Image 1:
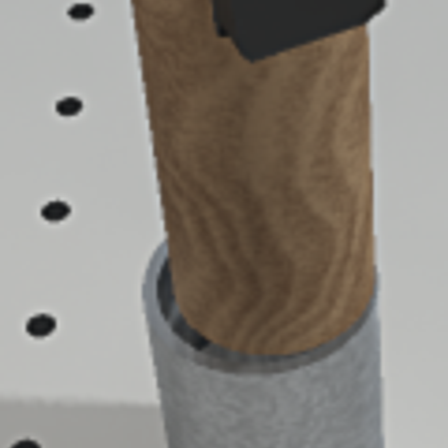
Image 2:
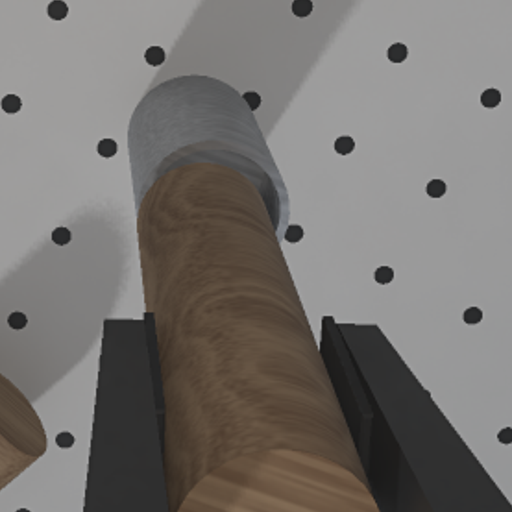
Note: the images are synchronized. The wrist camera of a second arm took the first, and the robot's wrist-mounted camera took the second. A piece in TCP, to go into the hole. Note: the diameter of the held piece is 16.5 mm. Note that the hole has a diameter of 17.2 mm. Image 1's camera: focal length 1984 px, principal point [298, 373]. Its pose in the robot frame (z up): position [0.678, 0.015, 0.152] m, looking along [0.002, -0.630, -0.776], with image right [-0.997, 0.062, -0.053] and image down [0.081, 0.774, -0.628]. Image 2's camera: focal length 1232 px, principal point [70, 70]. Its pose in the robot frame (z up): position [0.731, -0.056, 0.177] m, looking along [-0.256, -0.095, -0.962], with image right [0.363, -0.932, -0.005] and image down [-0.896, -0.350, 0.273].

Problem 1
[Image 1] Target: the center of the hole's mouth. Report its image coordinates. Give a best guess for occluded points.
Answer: [260, 283]
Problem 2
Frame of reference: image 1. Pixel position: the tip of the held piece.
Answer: [274, 277]
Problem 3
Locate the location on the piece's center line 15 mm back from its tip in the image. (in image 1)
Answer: [262, 145]
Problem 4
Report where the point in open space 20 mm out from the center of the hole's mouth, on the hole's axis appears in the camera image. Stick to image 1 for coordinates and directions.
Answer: [241, 106]
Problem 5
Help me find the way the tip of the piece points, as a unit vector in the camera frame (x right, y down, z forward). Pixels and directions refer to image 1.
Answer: [0.05, 0.63, 0.78]
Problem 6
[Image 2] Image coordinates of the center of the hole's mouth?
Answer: [213, 212]
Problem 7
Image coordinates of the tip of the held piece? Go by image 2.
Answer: [201, 223]
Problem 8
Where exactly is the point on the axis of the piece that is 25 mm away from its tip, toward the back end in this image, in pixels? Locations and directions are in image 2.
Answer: [223, 316]
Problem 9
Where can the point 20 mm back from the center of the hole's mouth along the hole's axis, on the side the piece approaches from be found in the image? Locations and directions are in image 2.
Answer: [232, 281]
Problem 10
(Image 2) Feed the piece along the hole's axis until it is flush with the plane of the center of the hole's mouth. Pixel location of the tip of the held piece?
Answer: [200, 217]
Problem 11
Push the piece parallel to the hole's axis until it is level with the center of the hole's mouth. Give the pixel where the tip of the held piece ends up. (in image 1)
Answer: [275, 293]
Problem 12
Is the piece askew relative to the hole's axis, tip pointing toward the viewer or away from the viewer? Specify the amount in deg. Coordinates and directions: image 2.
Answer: 0 degrees
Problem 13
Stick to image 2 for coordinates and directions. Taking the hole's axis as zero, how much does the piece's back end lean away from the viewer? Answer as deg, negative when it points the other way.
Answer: 0
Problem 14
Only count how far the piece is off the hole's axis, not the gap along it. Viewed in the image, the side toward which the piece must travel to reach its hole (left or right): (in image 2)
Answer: Right
